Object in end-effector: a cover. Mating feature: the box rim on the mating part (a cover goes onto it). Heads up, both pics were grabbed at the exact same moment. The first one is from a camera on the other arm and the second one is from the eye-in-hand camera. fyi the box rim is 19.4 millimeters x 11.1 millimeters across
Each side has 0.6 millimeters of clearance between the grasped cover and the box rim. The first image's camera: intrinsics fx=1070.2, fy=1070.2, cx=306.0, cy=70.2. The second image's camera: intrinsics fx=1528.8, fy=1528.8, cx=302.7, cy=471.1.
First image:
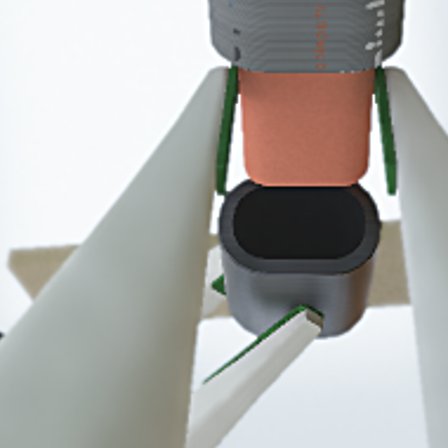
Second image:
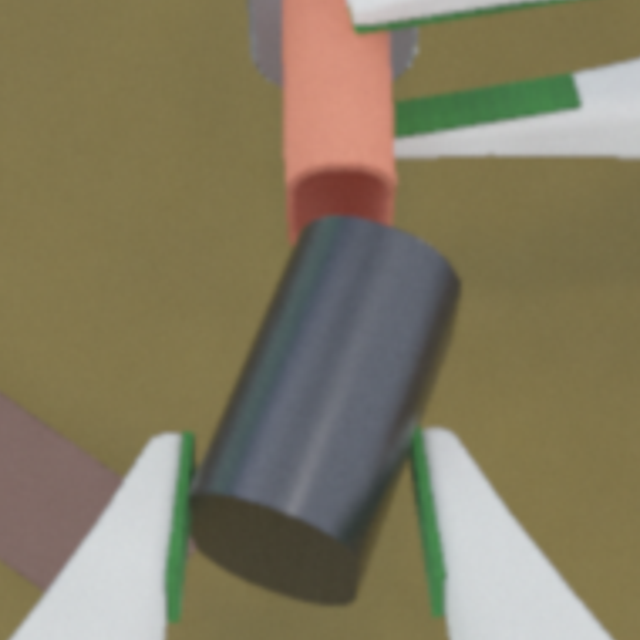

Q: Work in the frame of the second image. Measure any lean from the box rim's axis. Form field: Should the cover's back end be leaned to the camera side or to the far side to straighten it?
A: The back end should be leaned 2° to the far side.
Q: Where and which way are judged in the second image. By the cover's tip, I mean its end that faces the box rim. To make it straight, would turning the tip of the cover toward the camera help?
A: Yes
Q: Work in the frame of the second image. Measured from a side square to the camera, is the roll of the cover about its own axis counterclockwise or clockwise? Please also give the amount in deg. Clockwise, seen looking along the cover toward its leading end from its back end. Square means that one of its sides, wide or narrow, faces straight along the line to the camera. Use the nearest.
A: counterclockwise, 8°
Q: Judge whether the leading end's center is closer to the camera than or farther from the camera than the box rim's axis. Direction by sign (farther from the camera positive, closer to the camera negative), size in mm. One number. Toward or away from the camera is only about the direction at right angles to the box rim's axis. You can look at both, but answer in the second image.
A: -1
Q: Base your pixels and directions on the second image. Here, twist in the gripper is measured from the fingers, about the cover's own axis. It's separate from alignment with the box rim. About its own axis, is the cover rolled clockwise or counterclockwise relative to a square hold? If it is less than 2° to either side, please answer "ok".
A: ok
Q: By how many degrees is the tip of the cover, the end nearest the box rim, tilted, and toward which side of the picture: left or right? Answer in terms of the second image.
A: 21° to the right
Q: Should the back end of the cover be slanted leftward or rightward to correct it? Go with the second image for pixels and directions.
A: It should be slanted rightward.
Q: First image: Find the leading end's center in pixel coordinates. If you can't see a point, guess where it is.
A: (299, 222)
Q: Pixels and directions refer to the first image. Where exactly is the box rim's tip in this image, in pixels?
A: (306, 161)
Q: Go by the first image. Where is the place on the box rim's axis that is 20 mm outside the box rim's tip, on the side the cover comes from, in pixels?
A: (306, 253)
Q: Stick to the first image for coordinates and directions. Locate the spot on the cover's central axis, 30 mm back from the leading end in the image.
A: (297, 291)
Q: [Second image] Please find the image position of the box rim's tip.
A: (340, 213)
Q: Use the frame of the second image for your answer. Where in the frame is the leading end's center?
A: (377, 287)
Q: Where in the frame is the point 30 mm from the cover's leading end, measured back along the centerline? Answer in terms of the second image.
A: (273, 550)
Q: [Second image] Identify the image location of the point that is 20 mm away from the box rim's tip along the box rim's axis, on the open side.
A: (345, 388)
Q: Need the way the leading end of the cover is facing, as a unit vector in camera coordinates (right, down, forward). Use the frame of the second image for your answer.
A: [0.35, -0.87, 0.35]
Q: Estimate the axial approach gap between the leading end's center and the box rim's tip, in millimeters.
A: 9 mm
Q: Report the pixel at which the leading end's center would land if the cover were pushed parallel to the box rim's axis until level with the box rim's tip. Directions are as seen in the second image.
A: (374, 207)
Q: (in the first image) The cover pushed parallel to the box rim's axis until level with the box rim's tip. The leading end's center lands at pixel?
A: (299, 177)
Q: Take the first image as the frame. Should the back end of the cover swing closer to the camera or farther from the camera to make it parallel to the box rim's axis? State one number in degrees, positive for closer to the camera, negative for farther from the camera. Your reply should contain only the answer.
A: +21
